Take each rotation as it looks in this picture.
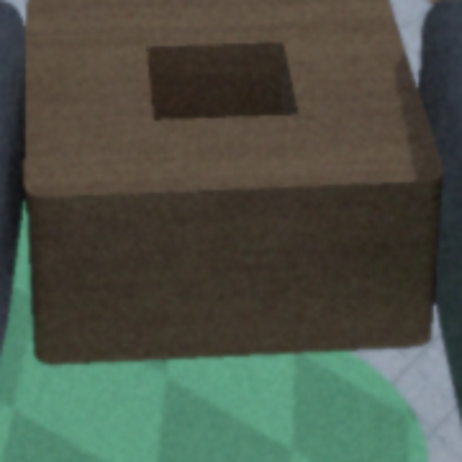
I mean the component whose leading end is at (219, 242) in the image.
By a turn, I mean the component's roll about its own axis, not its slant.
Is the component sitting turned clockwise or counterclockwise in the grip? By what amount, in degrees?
counterclockwise, 5 degrees

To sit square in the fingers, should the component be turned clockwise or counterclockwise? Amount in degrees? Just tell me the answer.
clockwise, 5 degrees
